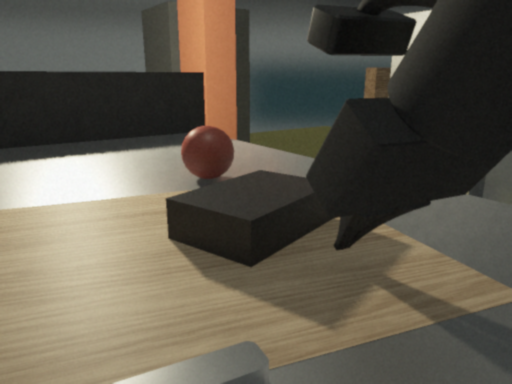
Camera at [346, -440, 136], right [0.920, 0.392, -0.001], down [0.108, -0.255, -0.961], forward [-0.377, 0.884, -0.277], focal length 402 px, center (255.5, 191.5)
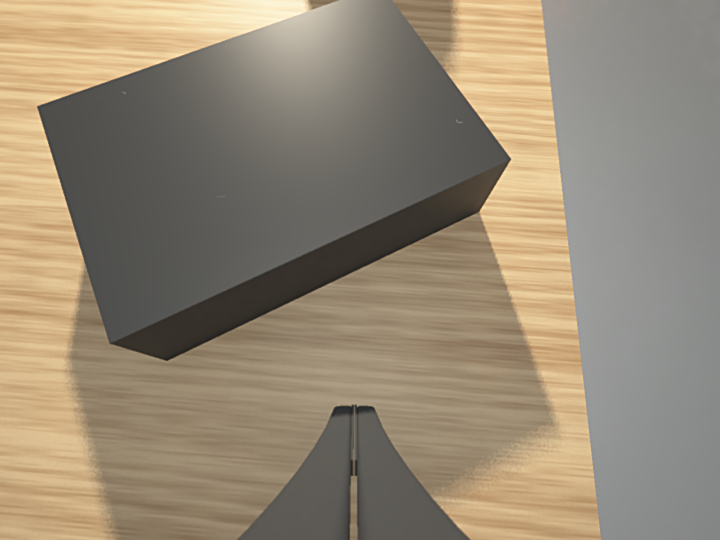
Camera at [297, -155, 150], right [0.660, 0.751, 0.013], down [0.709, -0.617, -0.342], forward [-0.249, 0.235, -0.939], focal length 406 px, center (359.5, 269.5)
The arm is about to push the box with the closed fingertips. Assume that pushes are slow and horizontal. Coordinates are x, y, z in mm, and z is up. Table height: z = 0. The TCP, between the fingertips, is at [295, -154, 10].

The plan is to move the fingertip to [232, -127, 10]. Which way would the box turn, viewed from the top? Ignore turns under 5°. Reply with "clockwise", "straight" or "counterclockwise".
straight
